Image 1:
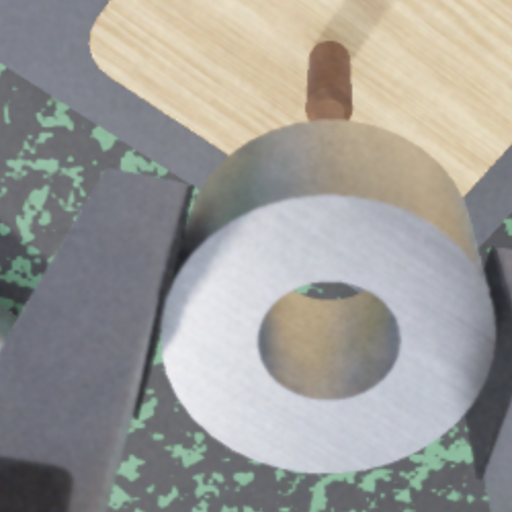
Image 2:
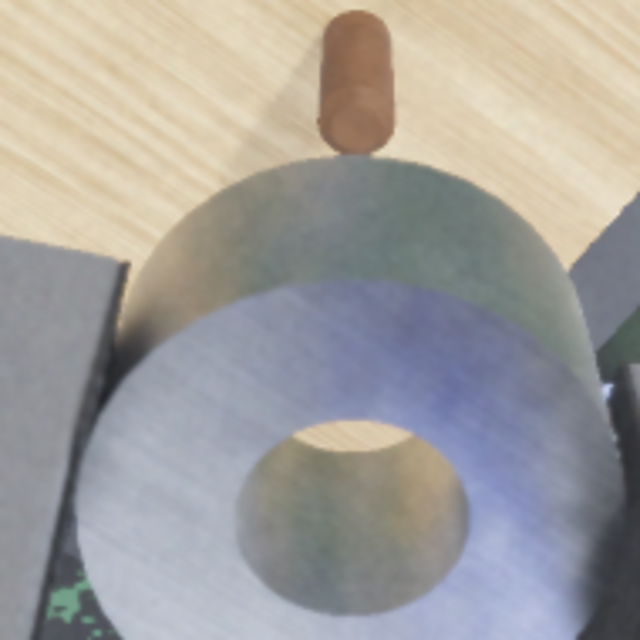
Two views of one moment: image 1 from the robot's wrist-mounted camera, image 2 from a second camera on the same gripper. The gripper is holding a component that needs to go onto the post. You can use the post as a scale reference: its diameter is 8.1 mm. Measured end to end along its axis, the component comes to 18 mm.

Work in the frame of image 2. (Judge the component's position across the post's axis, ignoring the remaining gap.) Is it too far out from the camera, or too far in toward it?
Too far out from the camera, 0.8 mm.
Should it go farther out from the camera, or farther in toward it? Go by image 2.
Farther in toward the camera, 0.8 mm.
